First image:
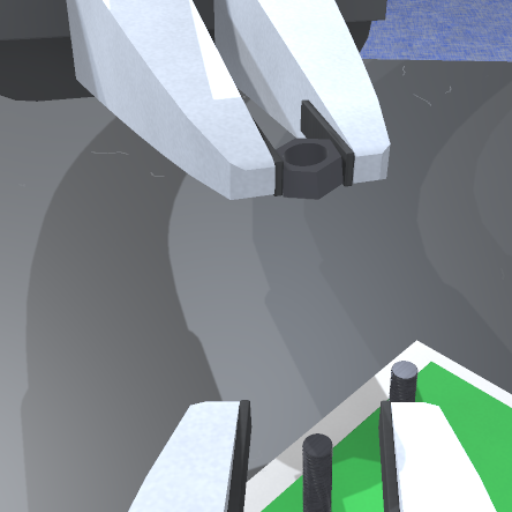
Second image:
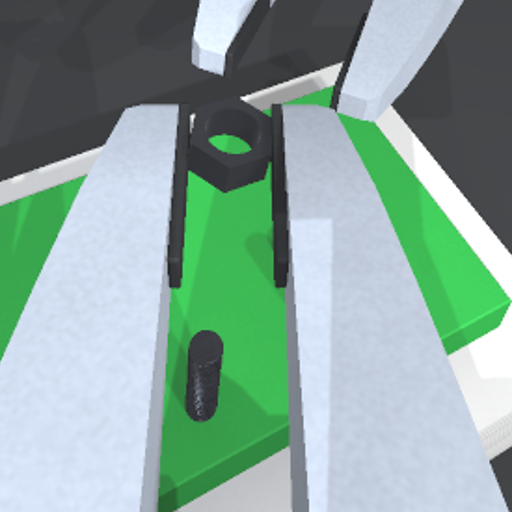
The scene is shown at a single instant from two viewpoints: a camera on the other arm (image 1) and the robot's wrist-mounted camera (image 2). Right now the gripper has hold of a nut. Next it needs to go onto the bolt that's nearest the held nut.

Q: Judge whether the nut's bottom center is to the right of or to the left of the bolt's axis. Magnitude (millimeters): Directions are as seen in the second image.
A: 0.5 mm right
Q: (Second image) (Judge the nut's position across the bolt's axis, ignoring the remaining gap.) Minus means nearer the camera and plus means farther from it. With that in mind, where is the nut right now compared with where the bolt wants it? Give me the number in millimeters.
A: -3.9 mm
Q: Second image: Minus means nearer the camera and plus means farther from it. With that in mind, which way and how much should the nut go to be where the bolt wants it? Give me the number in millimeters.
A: +3.9 mm
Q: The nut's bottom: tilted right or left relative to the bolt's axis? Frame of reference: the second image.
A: Left
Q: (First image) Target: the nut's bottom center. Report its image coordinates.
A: [308, 182]
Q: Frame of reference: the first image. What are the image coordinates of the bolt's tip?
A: [317, 444]
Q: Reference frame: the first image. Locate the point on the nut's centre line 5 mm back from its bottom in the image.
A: [305, 154]
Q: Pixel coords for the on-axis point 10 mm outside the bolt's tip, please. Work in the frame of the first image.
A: [317, 408]
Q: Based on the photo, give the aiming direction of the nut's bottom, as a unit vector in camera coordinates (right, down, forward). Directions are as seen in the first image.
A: [0.05, 0.80, 0.60]
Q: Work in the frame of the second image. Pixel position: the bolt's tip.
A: [206, 346]
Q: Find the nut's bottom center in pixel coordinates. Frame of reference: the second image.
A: [227, 156]
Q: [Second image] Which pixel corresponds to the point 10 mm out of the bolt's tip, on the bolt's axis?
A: [208, 316]
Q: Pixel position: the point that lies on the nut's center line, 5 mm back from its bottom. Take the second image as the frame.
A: [233, 131]
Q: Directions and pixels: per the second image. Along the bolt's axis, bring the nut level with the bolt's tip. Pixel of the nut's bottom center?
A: [207, 370]
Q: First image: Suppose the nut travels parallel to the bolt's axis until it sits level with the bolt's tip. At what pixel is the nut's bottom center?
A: [309, 430]
